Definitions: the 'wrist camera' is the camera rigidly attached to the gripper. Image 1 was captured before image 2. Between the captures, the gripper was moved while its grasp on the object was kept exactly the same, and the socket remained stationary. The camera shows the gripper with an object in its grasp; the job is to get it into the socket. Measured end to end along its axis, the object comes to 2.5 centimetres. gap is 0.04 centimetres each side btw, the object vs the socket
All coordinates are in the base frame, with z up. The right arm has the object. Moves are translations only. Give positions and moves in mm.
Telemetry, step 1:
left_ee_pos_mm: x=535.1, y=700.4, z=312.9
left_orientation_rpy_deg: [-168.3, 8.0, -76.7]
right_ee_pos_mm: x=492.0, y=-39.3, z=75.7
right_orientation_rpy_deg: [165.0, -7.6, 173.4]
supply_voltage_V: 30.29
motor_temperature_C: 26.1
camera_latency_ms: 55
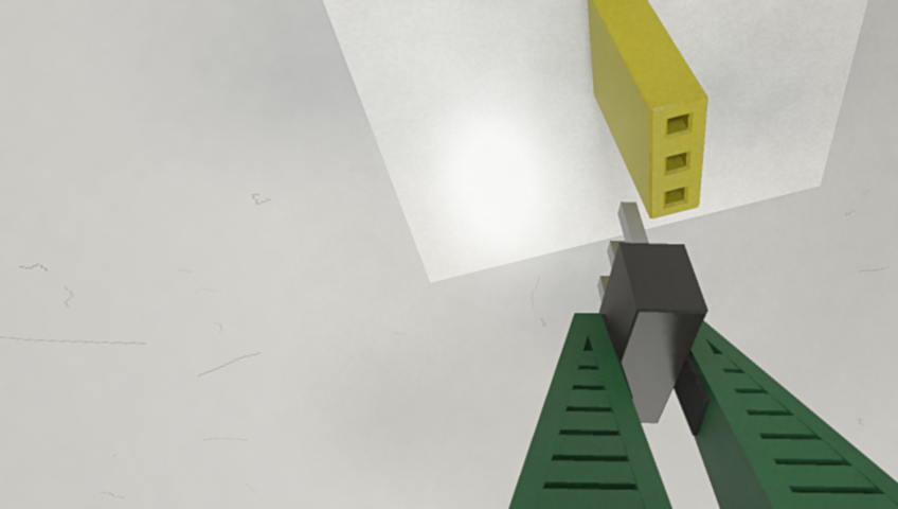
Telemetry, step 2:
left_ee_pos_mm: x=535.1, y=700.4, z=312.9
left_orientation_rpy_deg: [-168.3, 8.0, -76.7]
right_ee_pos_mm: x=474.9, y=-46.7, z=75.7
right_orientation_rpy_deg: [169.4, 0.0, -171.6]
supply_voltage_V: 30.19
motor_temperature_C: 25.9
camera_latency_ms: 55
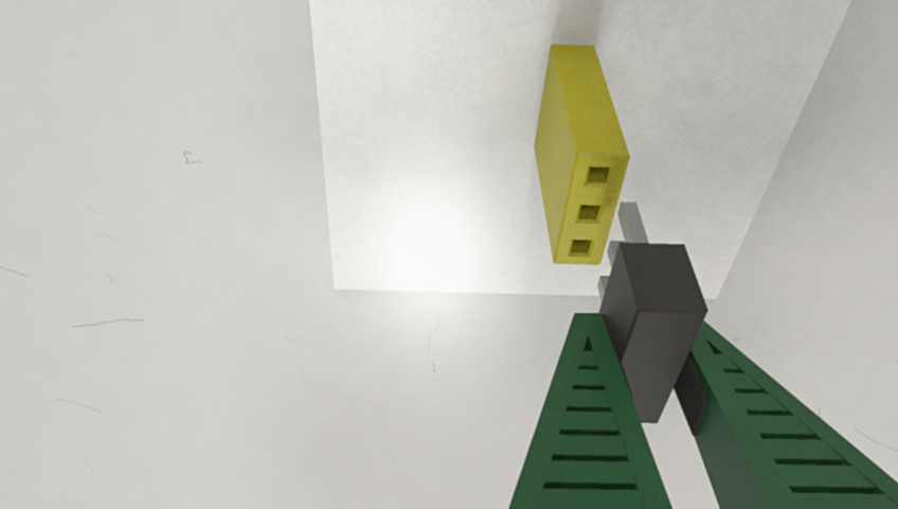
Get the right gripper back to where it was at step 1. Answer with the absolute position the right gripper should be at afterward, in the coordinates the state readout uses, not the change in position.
x=492.0, y=-39.3, z=75.7
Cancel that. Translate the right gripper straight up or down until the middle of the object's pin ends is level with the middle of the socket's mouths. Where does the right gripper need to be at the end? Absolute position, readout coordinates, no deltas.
x=474.9, y=-46.7, z=66.7
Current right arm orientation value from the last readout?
[169.4, 0.0, -171.6]
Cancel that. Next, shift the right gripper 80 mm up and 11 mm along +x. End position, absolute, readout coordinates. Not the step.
x=485.9, y=-46.7, z=155.7
